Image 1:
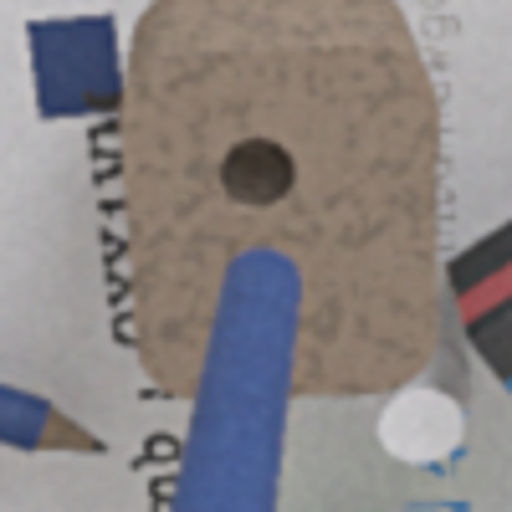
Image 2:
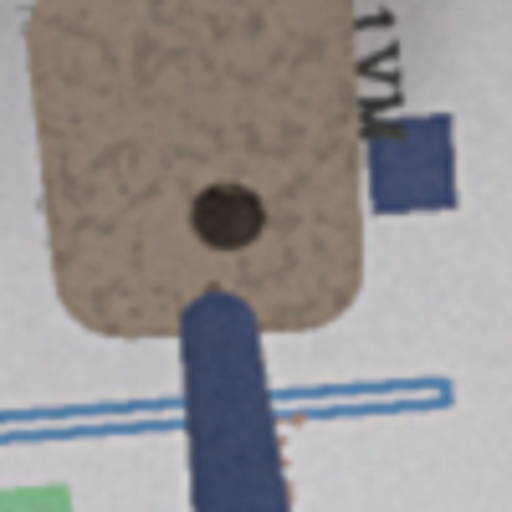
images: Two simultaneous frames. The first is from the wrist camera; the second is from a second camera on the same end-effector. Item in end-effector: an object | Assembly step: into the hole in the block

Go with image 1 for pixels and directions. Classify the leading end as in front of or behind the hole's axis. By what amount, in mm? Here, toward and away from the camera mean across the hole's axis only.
0.2 mm behind
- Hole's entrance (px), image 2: x=227, y=217
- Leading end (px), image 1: x=269, y=244
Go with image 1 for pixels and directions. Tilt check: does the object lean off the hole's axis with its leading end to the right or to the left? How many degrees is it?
6 degrees right
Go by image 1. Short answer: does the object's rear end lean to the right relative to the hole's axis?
No
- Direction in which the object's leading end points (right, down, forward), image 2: [-0.11, -0.37, 0.92]
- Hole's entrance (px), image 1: x=257, y=174
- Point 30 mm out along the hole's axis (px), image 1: x=263, y=250
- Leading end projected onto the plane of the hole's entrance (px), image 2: x=222, y=216
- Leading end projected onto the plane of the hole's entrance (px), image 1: x=263, y=175
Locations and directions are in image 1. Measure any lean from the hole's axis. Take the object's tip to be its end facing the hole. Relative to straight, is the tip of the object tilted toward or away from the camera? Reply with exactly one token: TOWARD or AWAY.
AWAY
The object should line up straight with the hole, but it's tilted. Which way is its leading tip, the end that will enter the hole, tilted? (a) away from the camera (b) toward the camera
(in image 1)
a
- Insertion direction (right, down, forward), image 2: [0.00, -0.36, 0.93]
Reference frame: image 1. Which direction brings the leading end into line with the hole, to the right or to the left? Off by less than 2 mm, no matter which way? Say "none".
none
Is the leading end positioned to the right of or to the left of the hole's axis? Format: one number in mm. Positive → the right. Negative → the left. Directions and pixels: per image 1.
0.9
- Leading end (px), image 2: x=212, y=284
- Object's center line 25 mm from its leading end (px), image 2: x=222, y=362
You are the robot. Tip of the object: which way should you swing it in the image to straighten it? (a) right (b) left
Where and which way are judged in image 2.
a
